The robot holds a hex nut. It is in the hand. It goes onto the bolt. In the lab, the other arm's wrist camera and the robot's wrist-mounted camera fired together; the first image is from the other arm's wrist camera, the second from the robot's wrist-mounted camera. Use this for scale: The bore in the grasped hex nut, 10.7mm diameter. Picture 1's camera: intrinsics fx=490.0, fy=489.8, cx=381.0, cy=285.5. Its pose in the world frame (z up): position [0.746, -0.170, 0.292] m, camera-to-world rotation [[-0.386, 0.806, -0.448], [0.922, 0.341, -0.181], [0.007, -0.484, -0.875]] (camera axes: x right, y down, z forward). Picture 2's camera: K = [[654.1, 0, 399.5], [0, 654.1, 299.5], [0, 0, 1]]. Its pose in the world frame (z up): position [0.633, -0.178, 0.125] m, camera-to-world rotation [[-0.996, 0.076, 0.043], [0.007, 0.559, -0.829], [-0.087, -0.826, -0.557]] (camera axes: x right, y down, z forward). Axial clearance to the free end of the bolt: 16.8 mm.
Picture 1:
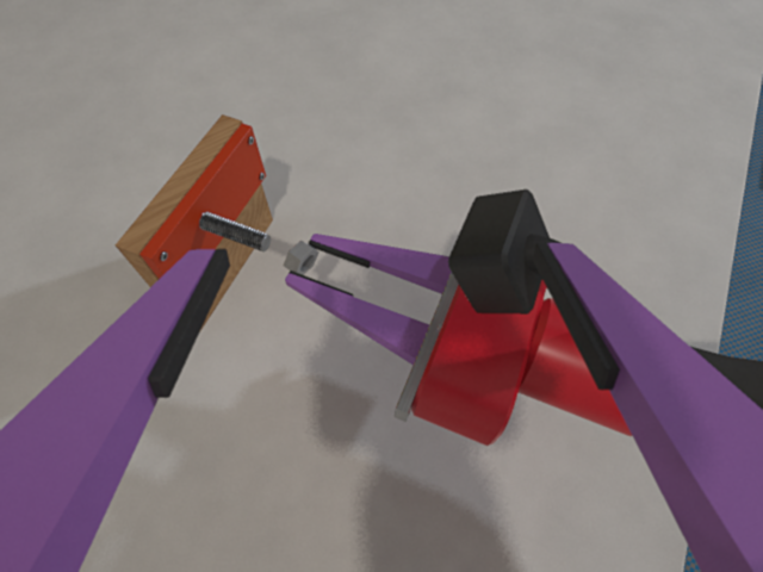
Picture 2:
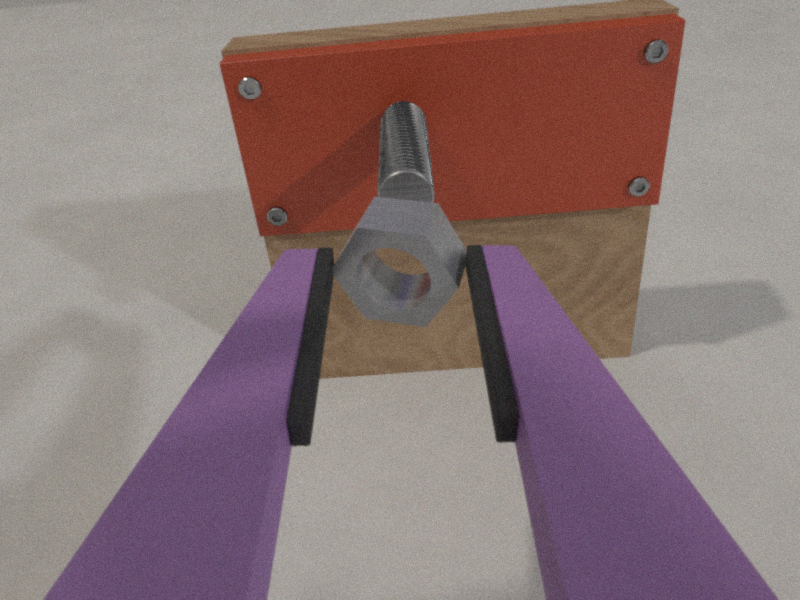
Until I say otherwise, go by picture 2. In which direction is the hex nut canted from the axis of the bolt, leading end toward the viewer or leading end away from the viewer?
Toward

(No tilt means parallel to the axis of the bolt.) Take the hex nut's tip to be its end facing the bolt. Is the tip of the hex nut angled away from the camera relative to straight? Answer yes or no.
no

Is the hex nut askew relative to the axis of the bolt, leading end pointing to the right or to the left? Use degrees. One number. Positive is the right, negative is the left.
+15

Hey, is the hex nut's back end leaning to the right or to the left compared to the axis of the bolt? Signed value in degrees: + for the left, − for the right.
+15
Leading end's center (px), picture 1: (295, 254)
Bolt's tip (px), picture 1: (266, 243)
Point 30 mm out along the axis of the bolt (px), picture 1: (318, 262)
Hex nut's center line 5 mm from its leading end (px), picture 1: (302, 259)
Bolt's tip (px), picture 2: (406, 197)
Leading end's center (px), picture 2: (407, 245)
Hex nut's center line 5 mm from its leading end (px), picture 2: (399, 265)
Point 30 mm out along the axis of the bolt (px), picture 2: (409, 294)
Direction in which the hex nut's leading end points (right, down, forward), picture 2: [0.24, -0.62, 0.74]
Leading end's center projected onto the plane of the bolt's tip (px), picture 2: (406, 197)
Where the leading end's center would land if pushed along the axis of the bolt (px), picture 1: (266, 243)

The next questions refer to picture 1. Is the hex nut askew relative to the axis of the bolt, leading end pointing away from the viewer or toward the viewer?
Away
